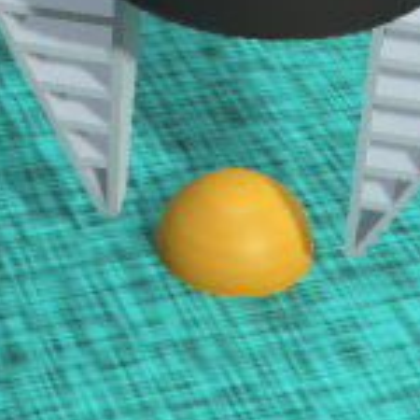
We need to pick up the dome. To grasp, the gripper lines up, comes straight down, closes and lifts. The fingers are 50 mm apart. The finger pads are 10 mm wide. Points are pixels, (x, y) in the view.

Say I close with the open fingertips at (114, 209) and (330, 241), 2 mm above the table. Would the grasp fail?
No
